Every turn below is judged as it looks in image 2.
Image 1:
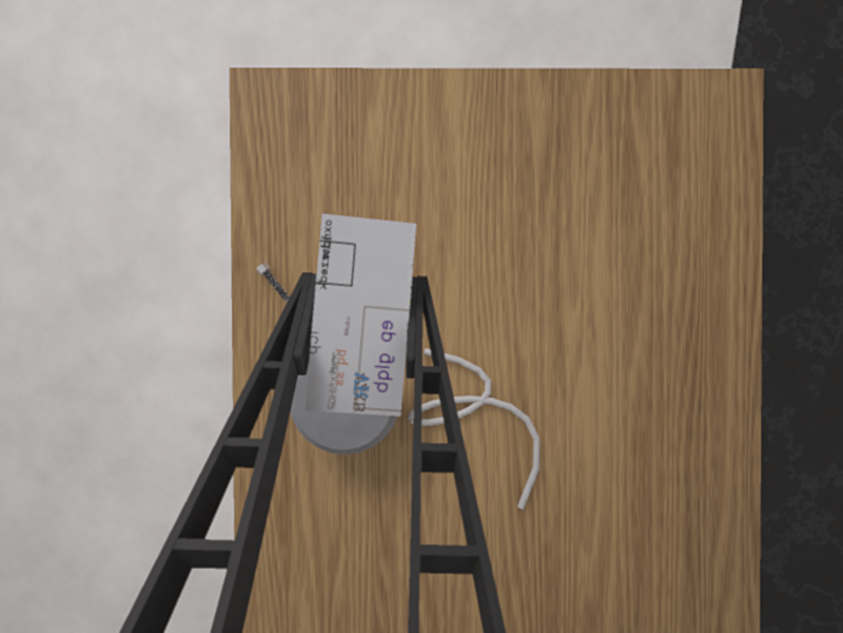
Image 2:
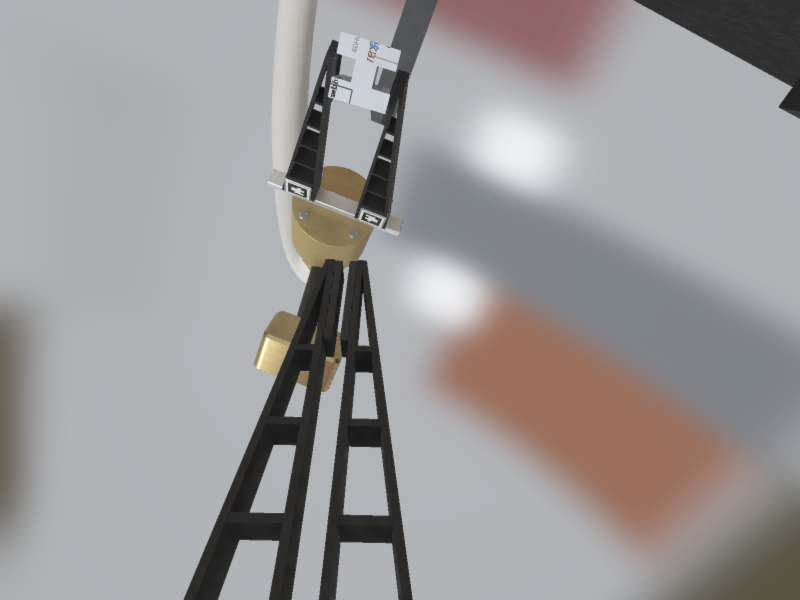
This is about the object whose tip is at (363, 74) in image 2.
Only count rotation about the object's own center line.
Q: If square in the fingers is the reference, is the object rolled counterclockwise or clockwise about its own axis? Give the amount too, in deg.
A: Counterclockwise, 6 degrees
